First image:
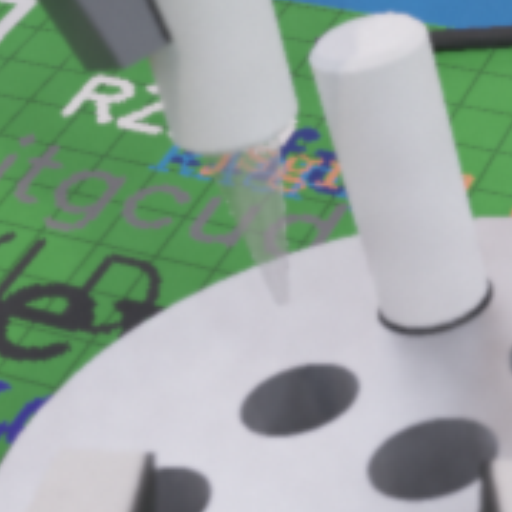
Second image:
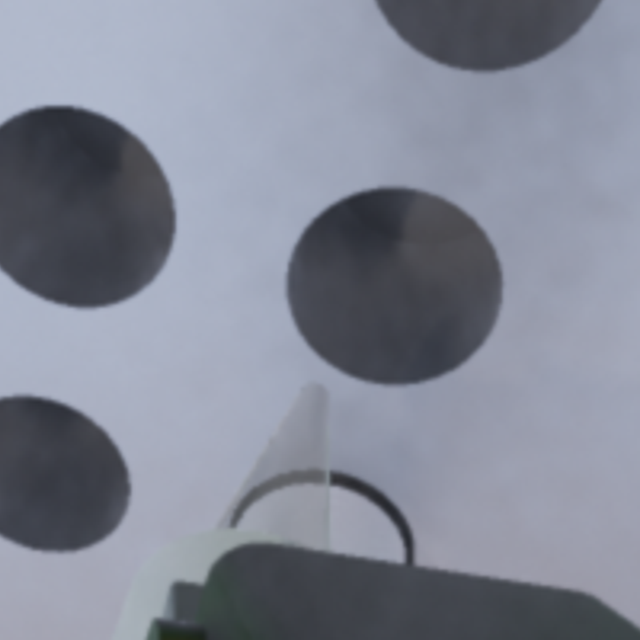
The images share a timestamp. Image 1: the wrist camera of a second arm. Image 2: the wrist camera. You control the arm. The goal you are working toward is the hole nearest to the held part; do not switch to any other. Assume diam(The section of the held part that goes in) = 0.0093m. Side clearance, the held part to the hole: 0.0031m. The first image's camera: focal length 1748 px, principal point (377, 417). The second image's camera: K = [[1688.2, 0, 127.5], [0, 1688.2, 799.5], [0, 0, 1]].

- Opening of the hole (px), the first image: (299, 399)
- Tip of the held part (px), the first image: (283, 301)
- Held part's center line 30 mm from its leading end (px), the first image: (218, 63)
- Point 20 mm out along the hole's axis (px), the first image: (254, 261)
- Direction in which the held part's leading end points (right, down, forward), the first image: [0.20, 0.82, 0.53]
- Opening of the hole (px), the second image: (393, 290)
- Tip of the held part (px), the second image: (314, 394)
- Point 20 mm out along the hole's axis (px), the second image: (355, 446)
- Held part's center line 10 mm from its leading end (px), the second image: (288, 487)
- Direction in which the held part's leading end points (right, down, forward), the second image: [0.23, -0.73, 0.64]
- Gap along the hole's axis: 1.5 cm
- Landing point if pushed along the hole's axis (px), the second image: (346, 278)
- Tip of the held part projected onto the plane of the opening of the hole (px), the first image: (316, 407)
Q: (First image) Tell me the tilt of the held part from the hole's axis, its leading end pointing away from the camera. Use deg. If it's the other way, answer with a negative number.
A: -1
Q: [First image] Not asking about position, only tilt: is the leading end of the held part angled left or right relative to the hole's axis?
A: Left
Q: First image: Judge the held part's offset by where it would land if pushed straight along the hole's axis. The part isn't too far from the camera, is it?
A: No, it isn't.
